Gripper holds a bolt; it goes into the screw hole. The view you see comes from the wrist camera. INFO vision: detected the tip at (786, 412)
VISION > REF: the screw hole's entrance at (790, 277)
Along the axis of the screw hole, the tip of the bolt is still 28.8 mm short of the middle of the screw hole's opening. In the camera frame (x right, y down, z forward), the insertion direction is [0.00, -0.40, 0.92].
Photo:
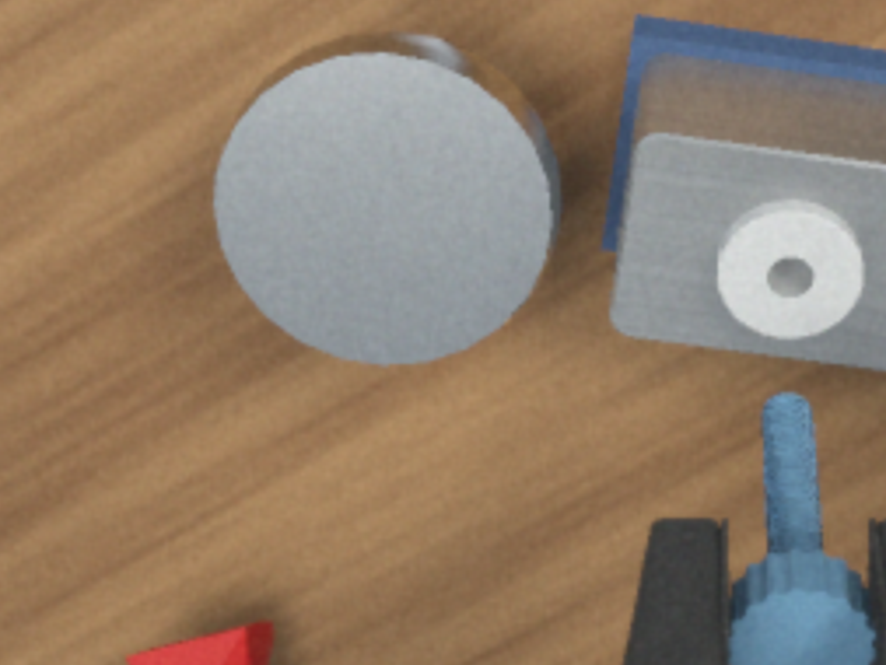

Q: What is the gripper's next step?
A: Move the bolt 0.0015 m right and 0.0011 m to the near side. Then push it straight in.
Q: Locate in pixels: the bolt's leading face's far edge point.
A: (788, 433)
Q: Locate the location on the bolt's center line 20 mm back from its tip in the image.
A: (793, 522)
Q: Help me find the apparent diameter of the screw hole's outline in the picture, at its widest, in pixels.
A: 47
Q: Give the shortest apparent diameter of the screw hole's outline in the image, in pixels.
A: 41
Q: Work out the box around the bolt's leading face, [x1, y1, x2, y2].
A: [762, 391, 811, 433]
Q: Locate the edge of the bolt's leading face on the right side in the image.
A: (811, 411)
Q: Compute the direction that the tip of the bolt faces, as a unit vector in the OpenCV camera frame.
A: [0.00, -0.40, 0.92]
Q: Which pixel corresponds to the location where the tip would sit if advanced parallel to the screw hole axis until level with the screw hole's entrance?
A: (779, 285)
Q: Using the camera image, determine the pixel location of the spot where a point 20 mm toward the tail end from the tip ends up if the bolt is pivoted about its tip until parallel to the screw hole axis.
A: (793, 522)
